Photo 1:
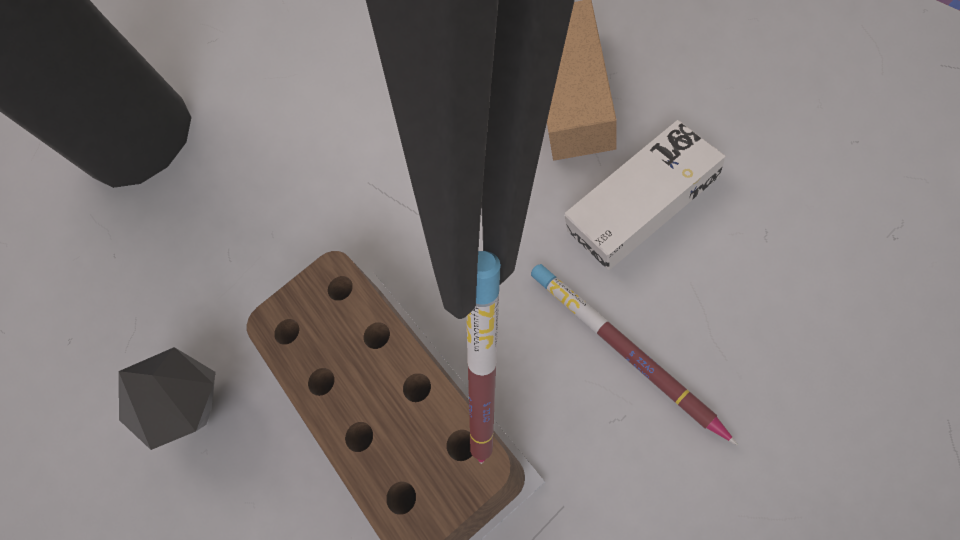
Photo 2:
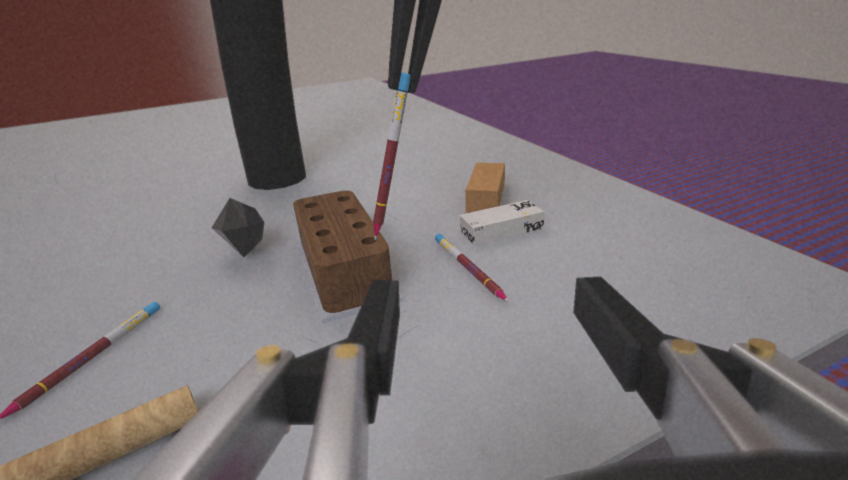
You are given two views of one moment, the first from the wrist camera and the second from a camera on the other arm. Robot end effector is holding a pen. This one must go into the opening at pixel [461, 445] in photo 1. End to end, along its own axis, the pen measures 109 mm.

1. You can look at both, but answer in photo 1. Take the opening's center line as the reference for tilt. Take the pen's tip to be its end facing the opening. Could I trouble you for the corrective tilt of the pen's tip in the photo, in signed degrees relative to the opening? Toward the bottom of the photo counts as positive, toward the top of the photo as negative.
-14°
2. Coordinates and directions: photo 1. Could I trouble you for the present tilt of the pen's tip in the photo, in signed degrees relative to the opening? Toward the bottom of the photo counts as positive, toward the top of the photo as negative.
+14°
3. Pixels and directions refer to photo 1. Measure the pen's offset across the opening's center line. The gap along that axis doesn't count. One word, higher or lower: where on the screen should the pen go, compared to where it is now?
higher
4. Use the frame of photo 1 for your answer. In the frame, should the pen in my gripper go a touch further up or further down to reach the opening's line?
up
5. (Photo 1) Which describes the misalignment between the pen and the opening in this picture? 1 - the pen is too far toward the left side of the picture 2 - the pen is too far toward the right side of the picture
2
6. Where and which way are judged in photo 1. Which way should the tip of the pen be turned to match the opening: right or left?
Right
